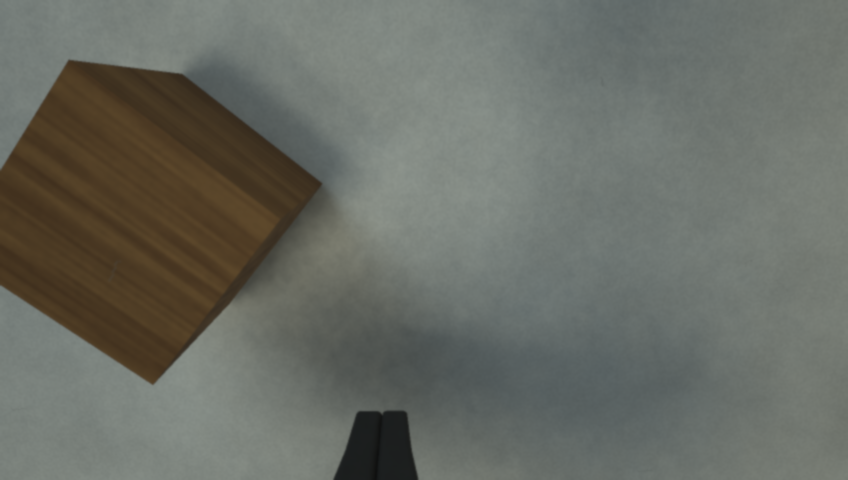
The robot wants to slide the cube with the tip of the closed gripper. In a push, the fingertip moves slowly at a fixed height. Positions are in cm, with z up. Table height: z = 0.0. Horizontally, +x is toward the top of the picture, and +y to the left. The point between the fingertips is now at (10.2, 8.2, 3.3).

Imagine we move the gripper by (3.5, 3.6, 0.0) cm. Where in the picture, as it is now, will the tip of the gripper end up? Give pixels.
(188, 267)

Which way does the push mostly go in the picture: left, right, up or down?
left

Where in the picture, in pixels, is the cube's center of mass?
(169, 211)

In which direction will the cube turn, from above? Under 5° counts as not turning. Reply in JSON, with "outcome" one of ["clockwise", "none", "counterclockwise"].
{"outcome": "none"}

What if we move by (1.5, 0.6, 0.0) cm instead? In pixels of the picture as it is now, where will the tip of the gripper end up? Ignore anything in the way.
(353, 362)
